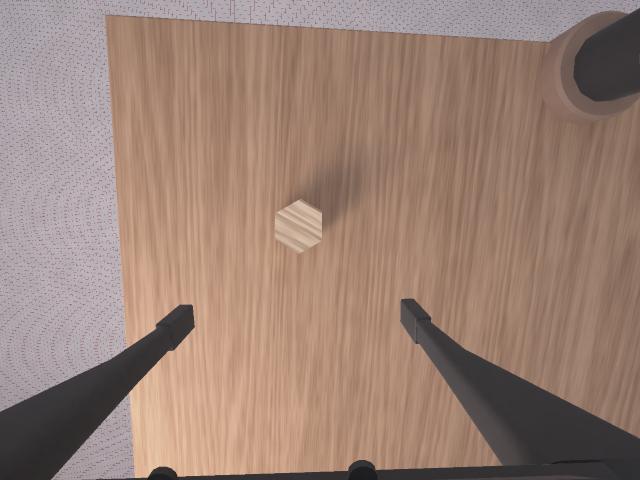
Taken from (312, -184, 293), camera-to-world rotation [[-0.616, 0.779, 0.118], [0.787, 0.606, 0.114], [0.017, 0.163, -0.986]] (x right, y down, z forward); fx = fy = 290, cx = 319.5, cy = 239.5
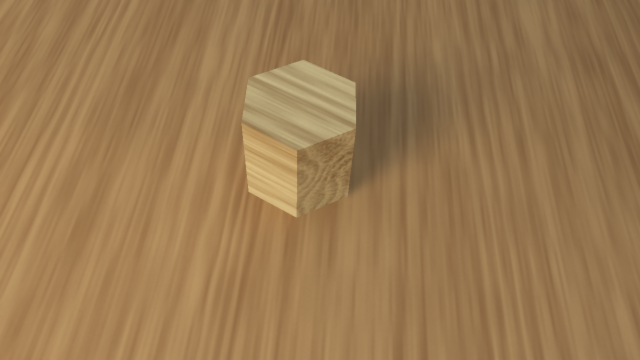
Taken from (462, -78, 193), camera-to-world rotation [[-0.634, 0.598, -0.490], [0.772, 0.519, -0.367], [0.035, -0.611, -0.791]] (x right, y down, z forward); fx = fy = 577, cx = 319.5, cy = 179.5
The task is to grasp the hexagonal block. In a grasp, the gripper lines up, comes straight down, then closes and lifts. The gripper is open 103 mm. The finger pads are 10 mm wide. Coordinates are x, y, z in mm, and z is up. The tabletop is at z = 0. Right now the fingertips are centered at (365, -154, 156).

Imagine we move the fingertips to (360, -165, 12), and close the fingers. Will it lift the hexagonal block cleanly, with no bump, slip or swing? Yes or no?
No
